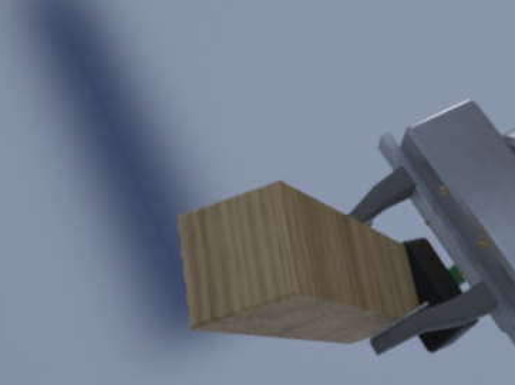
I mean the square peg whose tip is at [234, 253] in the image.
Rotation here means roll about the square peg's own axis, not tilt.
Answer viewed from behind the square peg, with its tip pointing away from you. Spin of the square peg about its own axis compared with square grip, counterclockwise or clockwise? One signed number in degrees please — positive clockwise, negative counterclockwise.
-19

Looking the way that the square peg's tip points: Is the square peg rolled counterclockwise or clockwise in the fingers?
Counterclockwise

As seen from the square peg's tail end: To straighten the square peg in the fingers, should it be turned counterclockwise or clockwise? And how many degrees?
19° clockwise

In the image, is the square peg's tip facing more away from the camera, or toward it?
Toward

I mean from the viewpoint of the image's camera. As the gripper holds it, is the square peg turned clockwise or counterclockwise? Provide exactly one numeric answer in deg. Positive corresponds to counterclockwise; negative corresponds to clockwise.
-19
